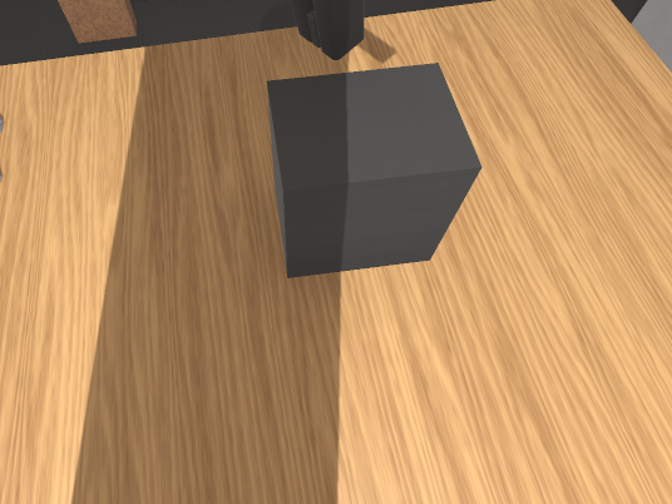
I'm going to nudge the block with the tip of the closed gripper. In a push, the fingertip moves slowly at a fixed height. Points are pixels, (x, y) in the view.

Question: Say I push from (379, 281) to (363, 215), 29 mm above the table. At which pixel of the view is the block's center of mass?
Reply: (356, 179)

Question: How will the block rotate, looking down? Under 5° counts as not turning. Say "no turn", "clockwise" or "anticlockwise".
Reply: no turn
